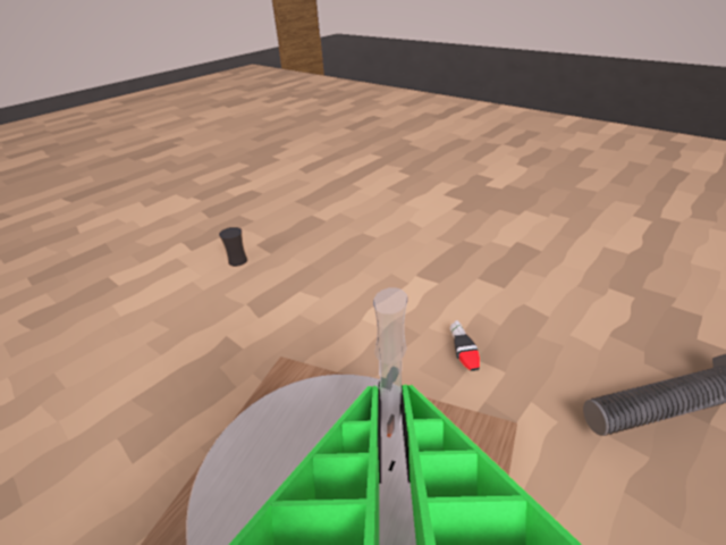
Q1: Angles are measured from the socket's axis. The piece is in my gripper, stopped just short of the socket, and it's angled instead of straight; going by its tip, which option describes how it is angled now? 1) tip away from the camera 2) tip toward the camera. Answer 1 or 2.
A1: 1

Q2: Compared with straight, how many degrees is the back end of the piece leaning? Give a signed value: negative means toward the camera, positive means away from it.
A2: -2°

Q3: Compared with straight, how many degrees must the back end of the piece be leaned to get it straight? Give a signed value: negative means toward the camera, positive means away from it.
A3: +2°

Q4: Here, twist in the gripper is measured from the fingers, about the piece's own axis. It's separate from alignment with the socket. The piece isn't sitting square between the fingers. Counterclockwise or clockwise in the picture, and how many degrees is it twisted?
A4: Clockwise, 24°
